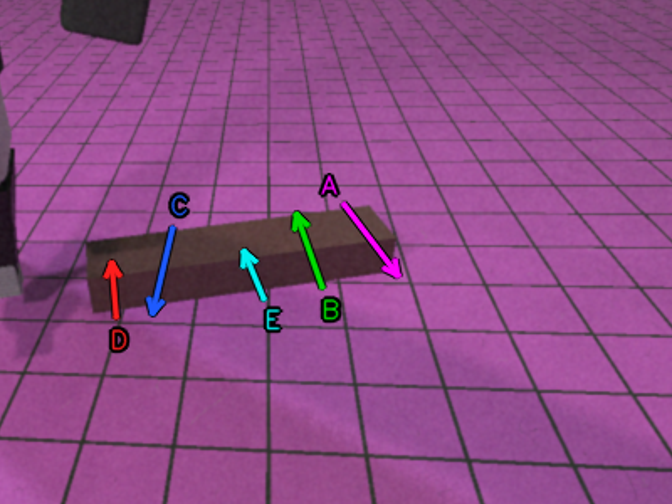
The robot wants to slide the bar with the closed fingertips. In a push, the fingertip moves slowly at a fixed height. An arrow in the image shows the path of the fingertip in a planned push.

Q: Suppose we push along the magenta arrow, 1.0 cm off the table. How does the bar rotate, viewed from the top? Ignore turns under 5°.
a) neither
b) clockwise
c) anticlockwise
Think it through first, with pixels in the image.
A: The push goes from (344, 204) to (397, 275).
In the image, it goes mostly down.
The center of mass is at (238, 256).
The push's line passes right of the center of mass.
Pushing down, right of the center of mass, turns it clockwise.
Answer: b
